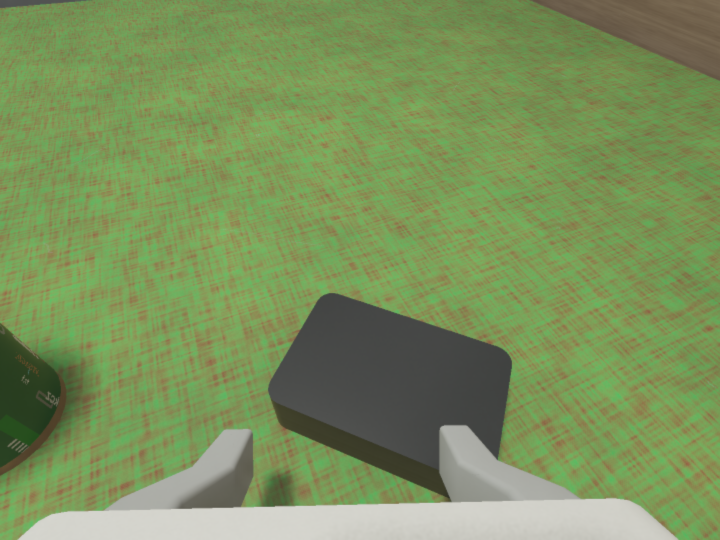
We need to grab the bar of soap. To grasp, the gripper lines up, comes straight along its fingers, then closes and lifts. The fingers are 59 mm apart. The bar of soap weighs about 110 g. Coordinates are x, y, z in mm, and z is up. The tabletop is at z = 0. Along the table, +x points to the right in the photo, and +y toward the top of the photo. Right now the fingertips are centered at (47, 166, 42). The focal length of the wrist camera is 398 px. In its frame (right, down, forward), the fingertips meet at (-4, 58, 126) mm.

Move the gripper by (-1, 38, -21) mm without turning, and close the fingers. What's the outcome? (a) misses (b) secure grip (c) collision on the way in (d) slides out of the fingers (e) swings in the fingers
c

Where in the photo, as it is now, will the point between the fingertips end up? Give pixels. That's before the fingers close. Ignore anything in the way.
(347, 372)

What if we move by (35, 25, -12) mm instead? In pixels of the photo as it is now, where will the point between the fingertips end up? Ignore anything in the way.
(439, 393)

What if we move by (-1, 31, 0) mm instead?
(345, 364)

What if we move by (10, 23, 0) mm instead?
(377, 385)

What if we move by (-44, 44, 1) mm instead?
(234, 332)

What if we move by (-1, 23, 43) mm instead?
(346, 315)

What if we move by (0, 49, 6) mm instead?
(349, 315)
